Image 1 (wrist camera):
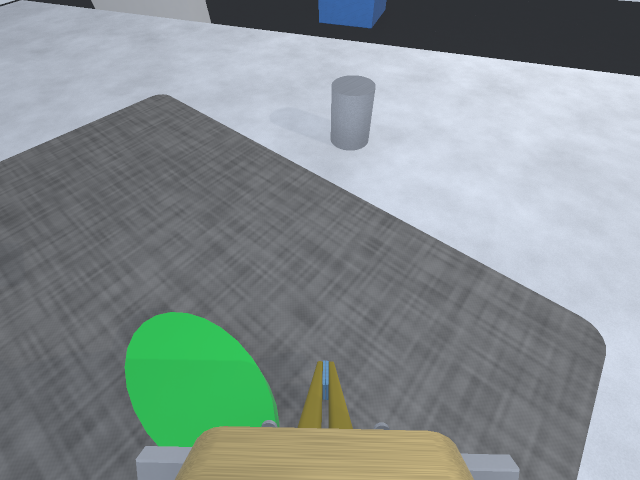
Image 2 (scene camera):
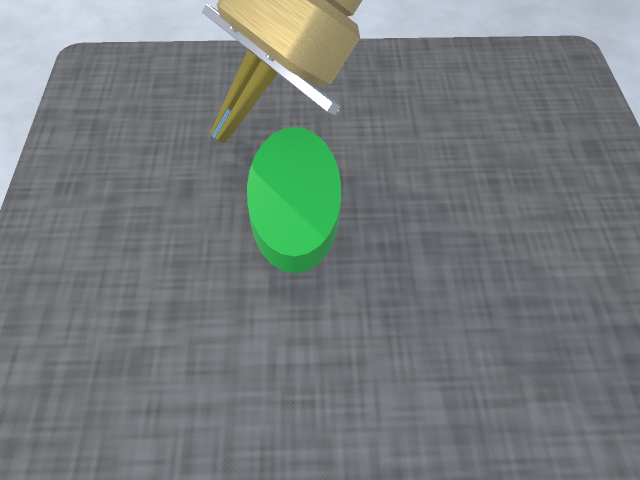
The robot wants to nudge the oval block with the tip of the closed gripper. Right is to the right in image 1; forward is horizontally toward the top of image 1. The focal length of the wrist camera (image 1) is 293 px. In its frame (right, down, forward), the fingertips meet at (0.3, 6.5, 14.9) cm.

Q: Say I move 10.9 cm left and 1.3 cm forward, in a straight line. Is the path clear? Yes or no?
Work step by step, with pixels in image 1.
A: Path of the gripper's tip: (325, 367) to (123, 342)
Height above the table: 1.1 cm to 1.1 cm
After 2.5 cm, a finger hits the oval block at (263, 378).
Answer: No

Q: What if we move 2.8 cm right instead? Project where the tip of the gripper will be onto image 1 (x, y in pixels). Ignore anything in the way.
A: (381, 367)

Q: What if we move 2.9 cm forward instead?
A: (325, 314)
